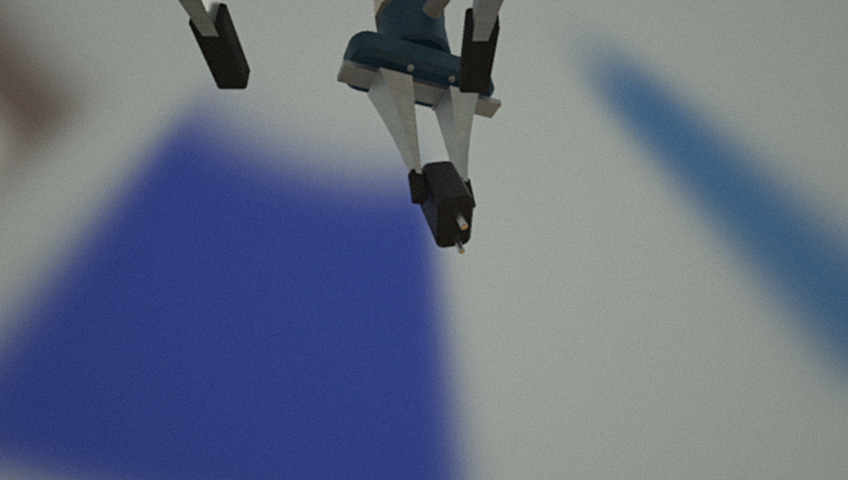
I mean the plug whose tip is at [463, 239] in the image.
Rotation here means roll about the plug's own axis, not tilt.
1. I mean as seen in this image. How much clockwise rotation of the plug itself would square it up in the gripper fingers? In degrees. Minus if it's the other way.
19

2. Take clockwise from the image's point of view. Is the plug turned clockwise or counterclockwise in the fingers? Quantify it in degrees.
19° counterclockwise
